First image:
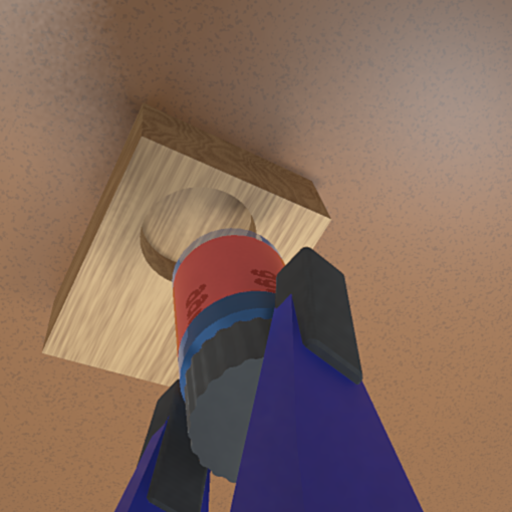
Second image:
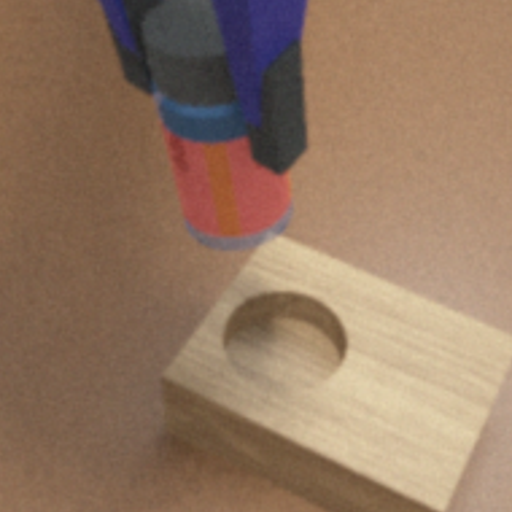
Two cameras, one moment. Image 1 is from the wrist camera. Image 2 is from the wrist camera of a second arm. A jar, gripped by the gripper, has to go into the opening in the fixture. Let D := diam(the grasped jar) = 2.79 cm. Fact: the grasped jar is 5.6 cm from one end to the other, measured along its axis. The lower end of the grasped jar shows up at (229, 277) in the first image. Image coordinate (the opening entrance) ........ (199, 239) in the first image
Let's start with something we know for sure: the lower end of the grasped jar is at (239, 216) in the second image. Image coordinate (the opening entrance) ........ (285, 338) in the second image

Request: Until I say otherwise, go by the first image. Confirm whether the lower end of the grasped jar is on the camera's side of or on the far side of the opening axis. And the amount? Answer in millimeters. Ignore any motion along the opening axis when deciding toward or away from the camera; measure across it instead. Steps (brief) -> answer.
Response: The first image: leading end at (229, 277), opening at (199, 239)
The second image: leading end at (239, 216), opening at (285, 338)
Let g be the gap along the axis, d the offset away from the first image's camera, and s the offset to the right in the first image
s ≈ 6.6 mm
In the first image it looks 10.3 mm out along the axis: 0.51 g + 0.86 d - 0.03 s = 10.3
In the second image it looks -15.3 mm across the axis (right is positive): 0.98 d - 0.19 s = -15.3
Solving: g = 44.8 mm, d = -14.3 mm
=> 14.3 mm to the camera's side
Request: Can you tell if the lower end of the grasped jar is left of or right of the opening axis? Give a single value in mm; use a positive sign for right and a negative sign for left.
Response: 6.6
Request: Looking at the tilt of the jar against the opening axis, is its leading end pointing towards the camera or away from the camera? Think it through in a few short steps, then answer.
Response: Leading end at (229, 277)
30 mm back along its center line: (246, 340)
If it were straight, that would be at (243, 359)
The difference has a component of 16.8 px towards the camera
At about 3.67 px/mm, that's 16.8 / 3.67 = 4.6 mm
Its tail end leans asin(4.6 / 30) = 9° that way, so its leading end points away from the camera
=> away
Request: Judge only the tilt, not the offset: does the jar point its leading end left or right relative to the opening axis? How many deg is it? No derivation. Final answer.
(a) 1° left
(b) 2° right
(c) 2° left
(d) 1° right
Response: c
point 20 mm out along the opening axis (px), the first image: (203, 274)
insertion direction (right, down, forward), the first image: [-0.19, -0.54, 0.82]
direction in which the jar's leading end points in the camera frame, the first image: [-0.21, -0.40, 0.89]
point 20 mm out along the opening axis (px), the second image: (290, 295)
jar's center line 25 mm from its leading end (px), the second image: (226, 139)
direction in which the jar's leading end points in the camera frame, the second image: [0.08, 0.61, 0.79]
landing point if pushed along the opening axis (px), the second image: (235, 322)
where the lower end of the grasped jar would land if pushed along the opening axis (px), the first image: (214, 197)
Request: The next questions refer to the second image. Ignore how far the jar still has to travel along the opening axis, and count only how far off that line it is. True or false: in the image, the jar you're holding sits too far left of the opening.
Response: True
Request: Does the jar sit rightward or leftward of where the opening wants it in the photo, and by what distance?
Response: Leftward, 15.1 mm
